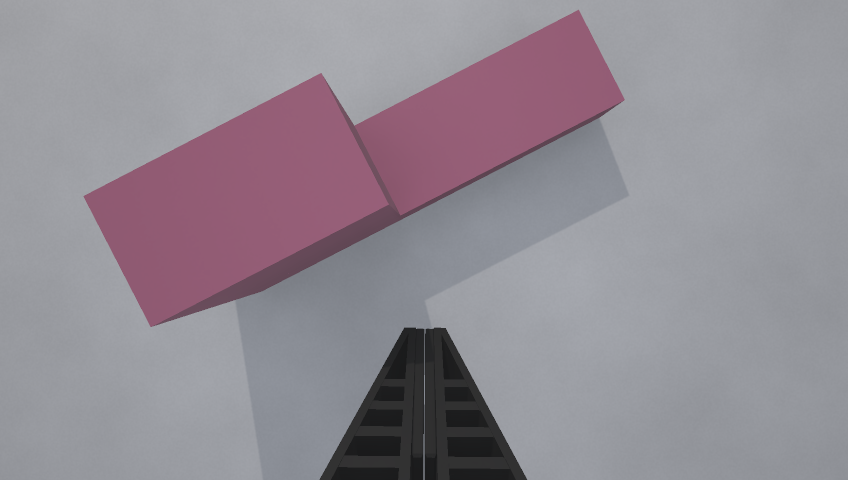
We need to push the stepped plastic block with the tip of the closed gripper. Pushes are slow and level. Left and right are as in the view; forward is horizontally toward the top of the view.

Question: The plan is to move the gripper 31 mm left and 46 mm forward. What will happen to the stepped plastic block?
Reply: It slides, and turns clockwise by about 20° (seen from above).

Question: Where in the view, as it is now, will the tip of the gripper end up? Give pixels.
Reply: (317, 189)
